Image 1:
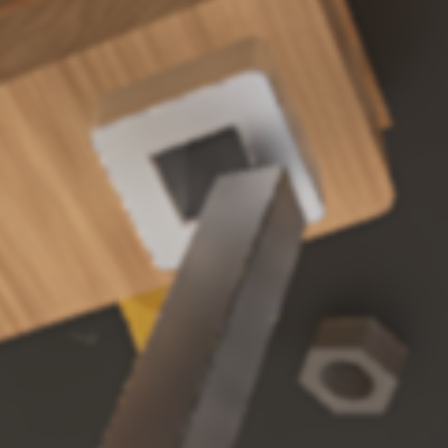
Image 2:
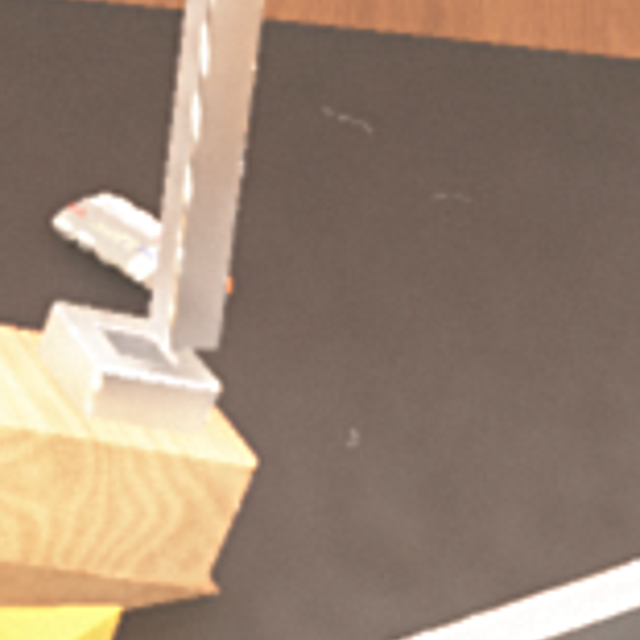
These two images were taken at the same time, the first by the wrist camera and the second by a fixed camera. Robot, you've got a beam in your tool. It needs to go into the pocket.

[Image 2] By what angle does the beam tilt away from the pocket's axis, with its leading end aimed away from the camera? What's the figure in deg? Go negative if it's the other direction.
7
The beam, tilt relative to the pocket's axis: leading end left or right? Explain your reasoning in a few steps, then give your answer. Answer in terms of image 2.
Leading end at (183, 336)
50 mm back along its center line: (216, 71)
If it were straight, that would be at (289, 80)
The difference has a component of 70.6 px left
At about 5.93 px/mm, that's 70.6 / 5.93 = 11.9 mm
Its back end leans asin(11.9 / 50) = 14° that way, so its leading end points right
So: right
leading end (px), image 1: (261, 201)
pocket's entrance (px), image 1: (209, 177)
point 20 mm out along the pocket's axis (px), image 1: (209, 262)
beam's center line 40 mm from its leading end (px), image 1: (180, 413)
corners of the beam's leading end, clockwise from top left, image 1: (214, 176), (285, 164), (309, 225), (239, 236)
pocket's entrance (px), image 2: (137, 344)
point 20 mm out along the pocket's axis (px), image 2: (178, 245)
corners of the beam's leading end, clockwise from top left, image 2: (147, 325), (200, 322), (219, 347), (166, 351)
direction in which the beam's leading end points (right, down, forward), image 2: [-0.08, 0.90, 0.44]
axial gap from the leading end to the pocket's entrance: 4.7 mm
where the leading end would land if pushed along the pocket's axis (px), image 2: (174, 359)
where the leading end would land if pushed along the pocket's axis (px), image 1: (260, 182)
